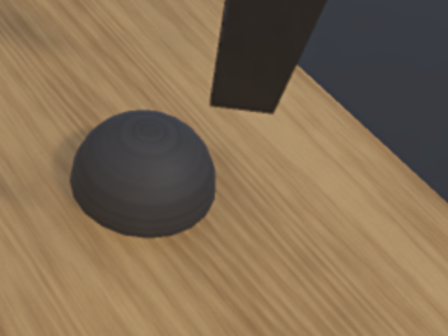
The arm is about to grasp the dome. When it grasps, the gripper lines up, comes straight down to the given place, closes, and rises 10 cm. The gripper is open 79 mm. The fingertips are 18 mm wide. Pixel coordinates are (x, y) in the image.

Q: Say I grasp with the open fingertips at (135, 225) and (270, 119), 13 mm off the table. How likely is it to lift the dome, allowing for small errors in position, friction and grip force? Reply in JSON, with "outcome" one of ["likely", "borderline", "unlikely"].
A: {"outcome": "borderline"}
